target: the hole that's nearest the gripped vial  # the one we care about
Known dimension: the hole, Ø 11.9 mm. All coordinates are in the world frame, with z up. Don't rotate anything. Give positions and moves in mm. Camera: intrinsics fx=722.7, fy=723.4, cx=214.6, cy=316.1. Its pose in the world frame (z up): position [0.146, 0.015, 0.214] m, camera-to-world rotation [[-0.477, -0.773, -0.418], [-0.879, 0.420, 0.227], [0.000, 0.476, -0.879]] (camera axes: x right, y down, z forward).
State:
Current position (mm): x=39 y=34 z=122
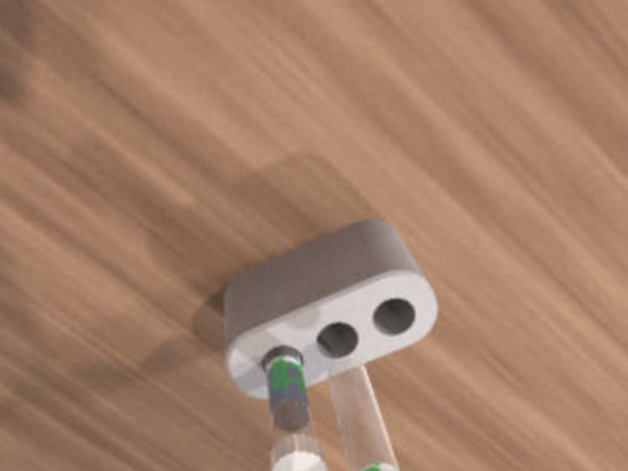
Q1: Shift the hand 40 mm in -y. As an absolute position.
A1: x=39 y=-6 z=122

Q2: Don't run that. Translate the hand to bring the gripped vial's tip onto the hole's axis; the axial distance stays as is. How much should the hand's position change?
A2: x=0 y=0 z=0
